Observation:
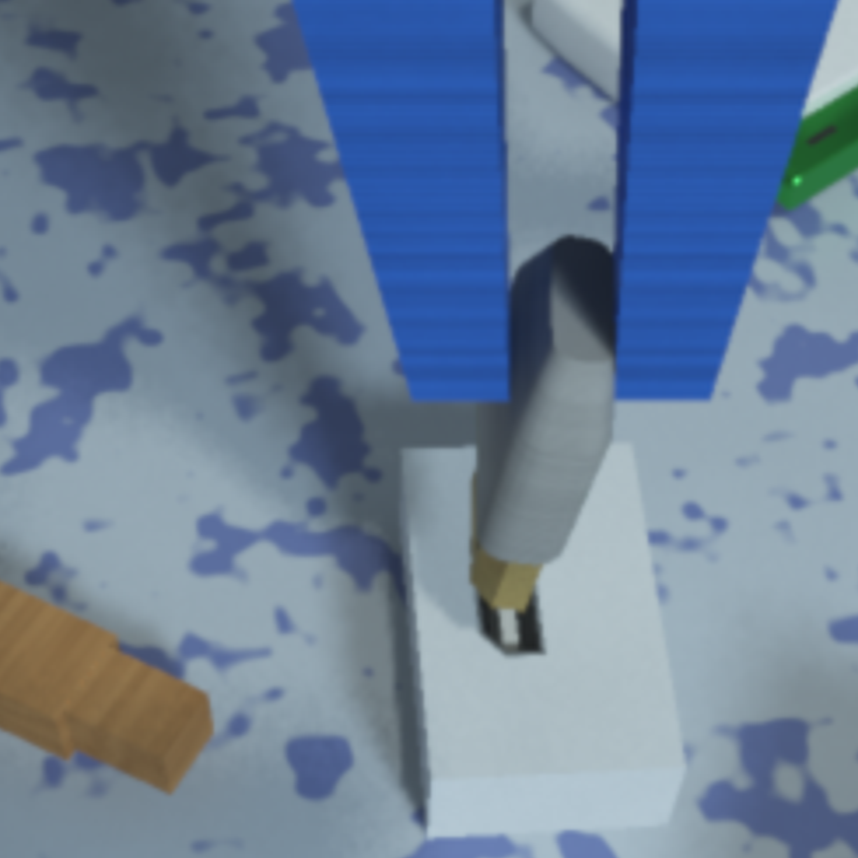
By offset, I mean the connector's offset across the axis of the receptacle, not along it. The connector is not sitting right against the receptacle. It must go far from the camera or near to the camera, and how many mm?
Far from the camera, by 3.4 mm.
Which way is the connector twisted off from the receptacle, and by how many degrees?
Clockwise, 5°
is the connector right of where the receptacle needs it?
no
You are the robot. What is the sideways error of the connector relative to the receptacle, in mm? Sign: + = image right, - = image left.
-1.2 mm
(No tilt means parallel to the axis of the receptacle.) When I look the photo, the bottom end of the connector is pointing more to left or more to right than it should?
left
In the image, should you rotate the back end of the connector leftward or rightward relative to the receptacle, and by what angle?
Leftward, 8°
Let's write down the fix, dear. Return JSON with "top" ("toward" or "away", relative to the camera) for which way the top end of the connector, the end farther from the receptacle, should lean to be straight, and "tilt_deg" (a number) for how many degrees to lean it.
{"top": "away", "tilt_deg": 4}
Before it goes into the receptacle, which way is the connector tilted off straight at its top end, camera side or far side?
Camera side
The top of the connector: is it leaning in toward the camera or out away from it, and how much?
In toward the camera, 4 degrees
